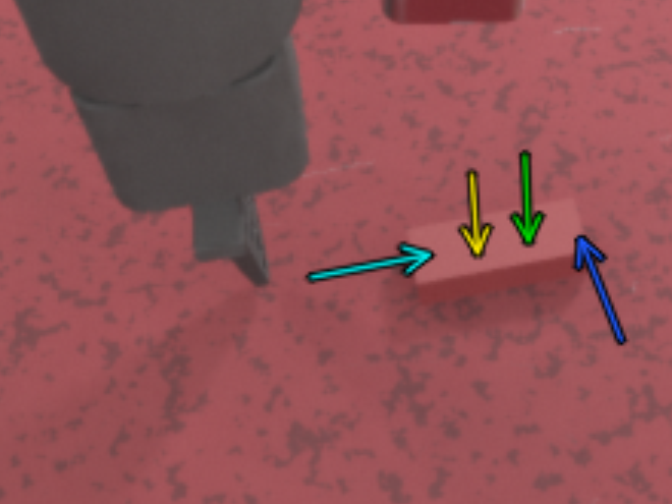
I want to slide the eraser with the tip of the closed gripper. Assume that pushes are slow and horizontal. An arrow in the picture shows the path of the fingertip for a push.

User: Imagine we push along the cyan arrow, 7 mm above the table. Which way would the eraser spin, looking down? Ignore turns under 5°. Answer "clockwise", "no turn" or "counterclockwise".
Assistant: no turn
